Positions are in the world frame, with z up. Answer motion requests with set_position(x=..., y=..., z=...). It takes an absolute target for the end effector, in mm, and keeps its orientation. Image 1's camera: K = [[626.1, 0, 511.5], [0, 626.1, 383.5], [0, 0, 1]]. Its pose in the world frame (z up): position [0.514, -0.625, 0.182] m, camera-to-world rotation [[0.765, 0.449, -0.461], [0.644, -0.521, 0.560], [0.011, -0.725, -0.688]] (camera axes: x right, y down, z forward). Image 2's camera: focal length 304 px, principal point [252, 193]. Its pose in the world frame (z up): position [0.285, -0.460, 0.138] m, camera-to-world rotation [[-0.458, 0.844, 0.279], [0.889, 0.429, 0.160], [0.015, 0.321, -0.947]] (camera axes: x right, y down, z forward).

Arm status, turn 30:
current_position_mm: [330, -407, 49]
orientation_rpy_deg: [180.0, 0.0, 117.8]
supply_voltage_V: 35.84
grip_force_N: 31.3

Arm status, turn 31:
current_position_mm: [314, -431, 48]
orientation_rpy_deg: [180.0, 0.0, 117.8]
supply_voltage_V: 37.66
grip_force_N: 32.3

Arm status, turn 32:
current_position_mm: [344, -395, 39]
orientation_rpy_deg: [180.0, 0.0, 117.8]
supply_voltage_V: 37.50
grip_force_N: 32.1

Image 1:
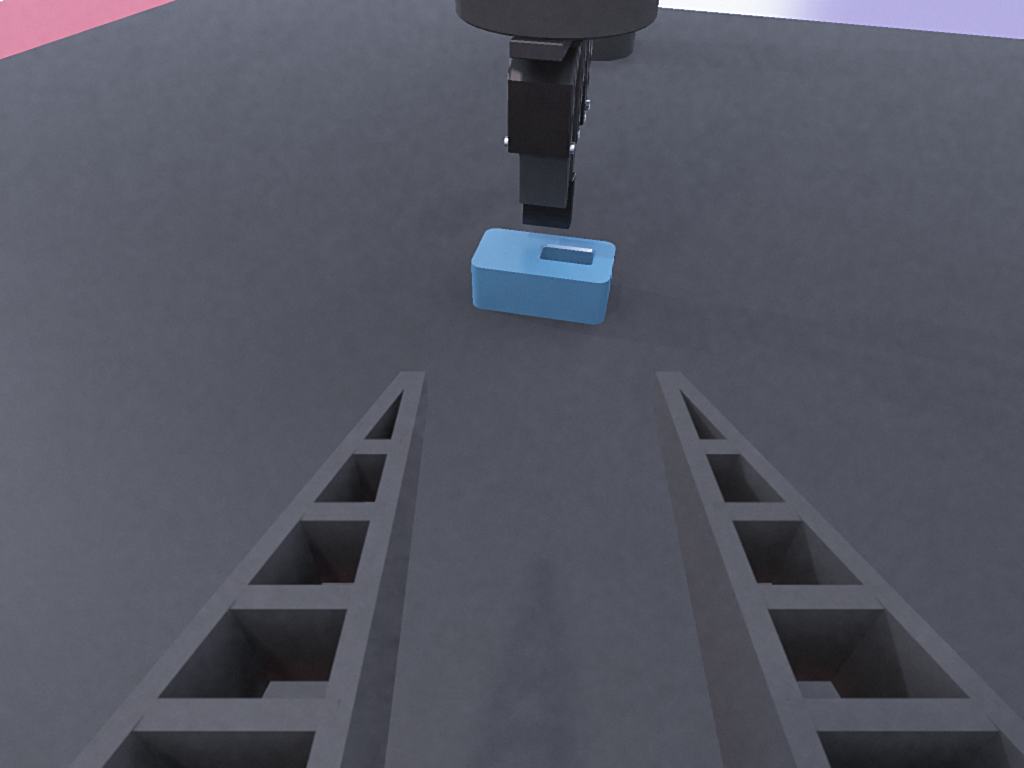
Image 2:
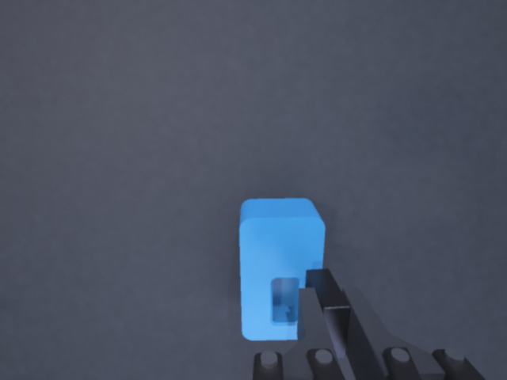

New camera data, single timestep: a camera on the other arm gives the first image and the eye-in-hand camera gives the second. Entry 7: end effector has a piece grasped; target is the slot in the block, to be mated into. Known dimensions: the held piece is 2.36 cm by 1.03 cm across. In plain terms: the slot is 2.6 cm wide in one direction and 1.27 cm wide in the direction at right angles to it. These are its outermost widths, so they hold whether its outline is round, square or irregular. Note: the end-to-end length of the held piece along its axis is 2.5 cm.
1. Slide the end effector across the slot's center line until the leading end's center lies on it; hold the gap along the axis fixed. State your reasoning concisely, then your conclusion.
Now at [344, -395, 39]
Move by [17, -5, 0]
x: 344 + 17 = 361
y: -395 - 5 = -400
z: 39 + 0 = 39
Answer: set_position(x=361, y=-400, z=39)
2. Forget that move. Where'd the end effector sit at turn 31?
[314, -431, 48]
